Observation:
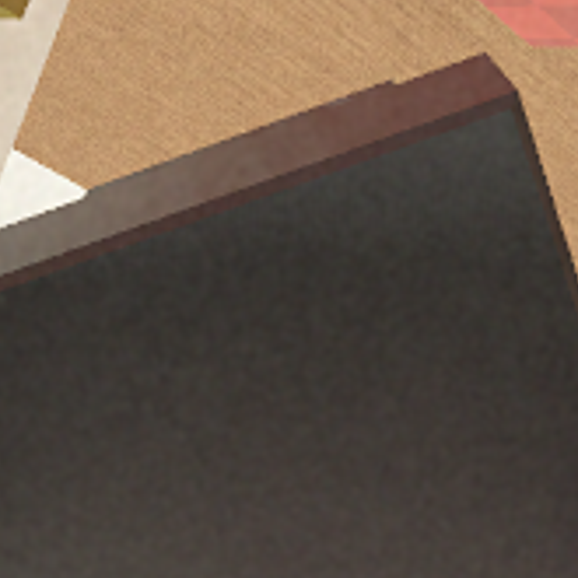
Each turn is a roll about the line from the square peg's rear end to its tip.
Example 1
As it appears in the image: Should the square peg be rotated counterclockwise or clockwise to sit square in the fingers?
clockwise

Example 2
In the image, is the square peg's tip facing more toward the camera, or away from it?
away

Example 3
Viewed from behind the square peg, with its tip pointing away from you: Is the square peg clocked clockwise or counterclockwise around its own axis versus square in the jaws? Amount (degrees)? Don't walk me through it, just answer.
counterclockwise, 20.2°
